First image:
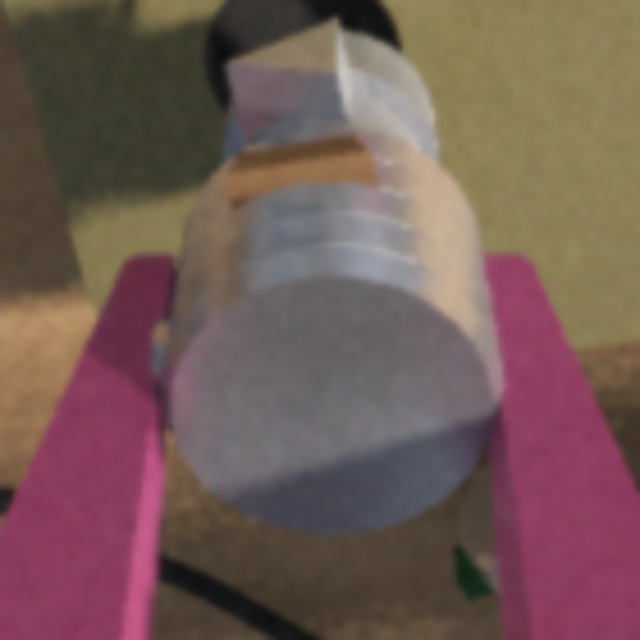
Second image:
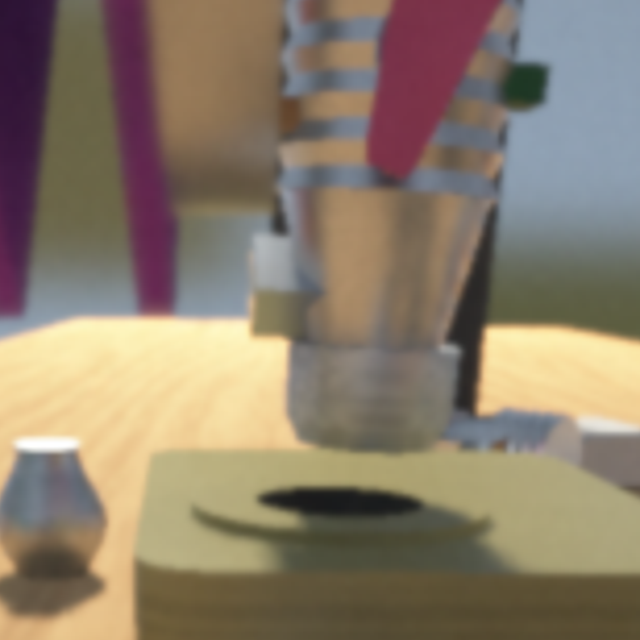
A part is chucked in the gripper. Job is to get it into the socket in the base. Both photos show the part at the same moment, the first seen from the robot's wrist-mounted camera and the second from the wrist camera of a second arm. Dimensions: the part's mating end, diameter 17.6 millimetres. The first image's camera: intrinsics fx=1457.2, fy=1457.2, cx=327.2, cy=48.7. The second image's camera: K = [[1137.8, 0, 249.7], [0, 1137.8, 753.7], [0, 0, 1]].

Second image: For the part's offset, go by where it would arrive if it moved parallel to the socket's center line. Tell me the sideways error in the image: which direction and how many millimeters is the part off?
Right, 2.3 mm

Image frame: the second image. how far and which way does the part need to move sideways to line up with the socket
2.3 mm left

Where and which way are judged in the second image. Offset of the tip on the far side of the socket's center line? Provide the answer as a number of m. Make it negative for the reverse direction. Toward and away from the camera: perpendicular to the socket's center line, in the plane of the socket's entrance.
+0.0024

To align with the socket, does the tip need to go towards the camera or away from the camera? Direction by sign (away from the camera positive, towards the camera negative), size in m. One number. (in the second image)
-0.0024

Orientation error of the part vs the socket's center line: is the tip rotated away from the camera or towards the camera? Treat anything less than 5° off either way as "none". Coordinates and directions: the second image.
none
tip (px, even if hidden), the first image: [330, 108]
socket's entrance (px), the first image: [303, 58]
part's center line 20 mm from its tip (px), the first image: [331, 232]
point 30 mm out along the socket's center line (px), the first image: [295, 229]
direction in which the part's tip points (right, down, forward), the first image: [0.00, -0.43, 0.90]
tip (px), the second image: [364, 443]
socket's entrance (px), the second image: [339, 500]
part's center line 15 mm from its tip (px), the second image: [377, 290]
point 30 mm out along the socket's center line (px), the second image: [355, 185]
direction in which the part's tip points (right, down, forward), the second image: [-0.05, 0.92, 0.39]
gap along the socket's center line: 0.0057 m
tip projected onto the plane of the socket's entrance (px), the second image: [361, 497]
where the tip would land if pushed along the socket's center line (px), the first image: [330, 80]

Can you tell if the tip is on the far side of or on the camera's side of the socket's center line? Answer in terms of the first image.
far side

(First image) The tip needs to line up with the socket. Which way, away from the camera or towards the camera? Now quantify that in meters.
0.0021 m towards
